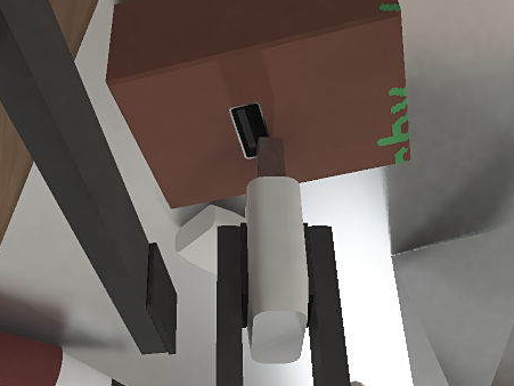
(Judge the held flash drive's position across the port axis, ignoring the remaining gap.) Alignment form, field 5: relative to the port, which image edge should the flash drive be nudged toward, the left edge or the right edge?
Left edge

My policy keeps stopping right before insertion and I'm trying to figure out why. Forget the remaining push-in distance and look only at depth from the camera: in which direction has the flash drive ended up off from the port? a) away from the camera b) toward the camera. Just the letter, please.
a

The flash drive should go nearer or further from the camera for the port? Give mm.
Nearer, 5.2 mm.

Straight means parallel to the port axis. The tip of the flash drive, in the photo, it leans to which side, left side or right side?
right

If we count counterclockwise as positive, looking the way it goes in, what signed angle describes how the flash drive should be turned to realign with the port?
15°

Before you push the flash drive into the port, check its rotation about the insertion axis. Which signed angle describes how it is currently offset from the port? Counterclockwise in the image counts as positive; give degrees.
-15°
